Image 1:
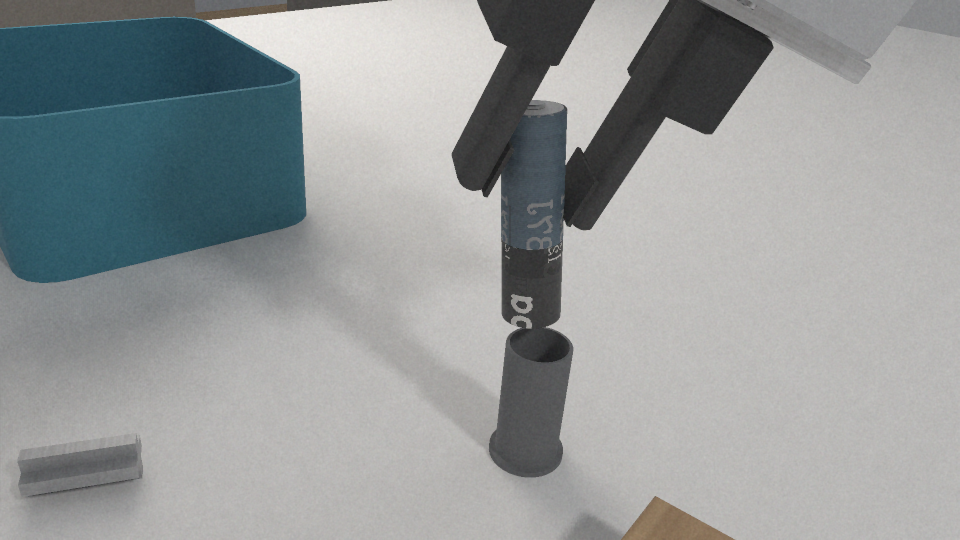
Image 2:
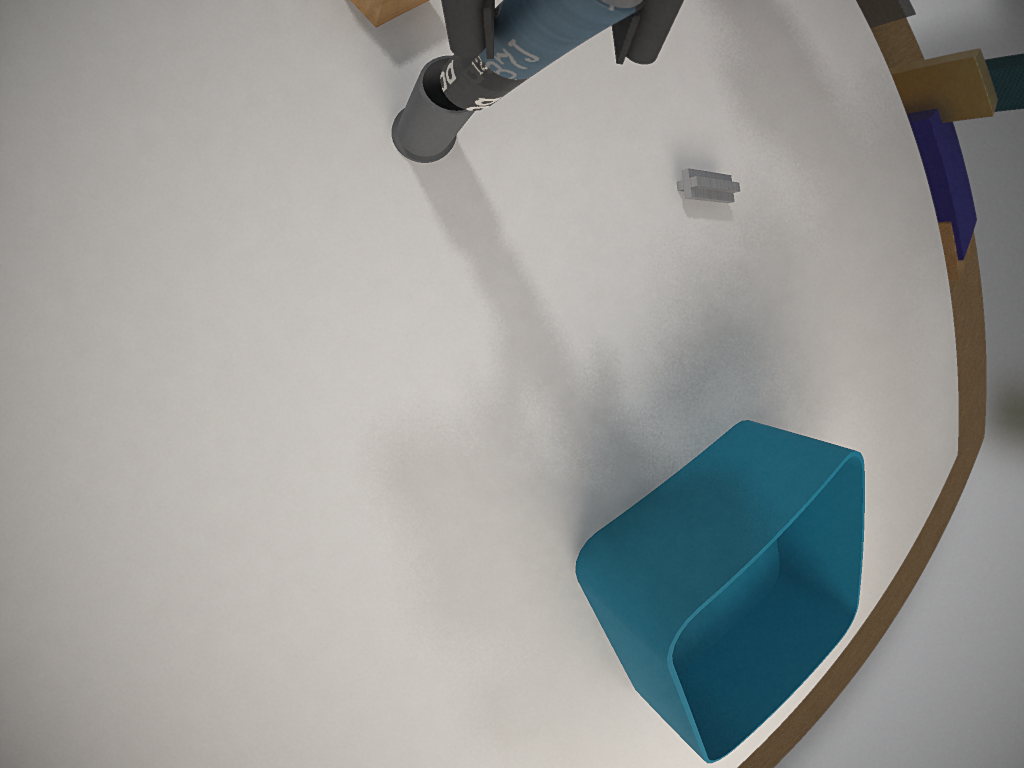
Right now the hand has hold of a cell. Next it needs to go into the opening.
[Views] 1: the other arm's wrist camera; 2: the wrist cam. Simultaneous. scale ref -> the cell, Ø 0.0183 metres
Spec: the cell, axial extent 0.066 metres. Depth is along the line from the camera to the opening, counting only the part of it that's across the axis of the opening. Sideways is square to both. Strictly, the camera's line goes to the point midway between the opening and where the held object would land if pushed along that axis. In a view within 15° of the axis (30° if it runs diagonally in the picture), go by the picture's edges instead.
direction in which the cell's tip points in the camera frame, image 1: [0.02, 0.90, 0.44]
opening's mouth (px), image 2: [453, 83]

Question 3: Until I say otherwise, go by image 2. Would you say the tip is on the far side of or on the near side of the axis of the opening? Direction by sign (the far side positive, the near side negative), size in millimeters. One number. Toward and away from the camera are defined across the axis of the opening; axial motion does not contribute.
-2.0

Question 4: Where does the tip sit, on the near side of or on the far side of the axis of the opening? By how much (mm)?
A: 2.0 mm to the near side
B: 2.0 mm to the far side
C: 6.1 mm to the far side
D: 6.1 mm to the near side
A
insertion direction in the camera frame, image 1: [-0.07, 0.87, 0.49]
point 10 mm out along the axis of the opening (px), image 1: [543, 317]
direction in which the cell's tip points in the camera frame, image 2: [-0.43, -0.22, 0.87]
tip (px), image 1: [531, 314]
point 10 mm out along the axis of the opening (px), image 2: [462, 69]
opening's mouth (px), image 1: [539, 344]
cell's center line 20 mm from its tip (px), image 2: [500, 55]
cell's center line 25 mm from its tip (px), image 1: [532, 241]
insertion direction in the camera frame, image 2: [-0.37, -0.15, 0.92]
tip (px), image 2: [470, 82]
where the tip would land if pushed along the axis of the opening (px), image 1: [528, 338]

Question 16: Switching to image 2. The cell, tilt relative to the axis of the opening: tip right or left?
left

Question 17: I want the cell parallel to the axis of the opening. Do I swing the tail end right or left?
left
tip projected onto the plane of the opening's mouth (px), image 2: [462, 94]
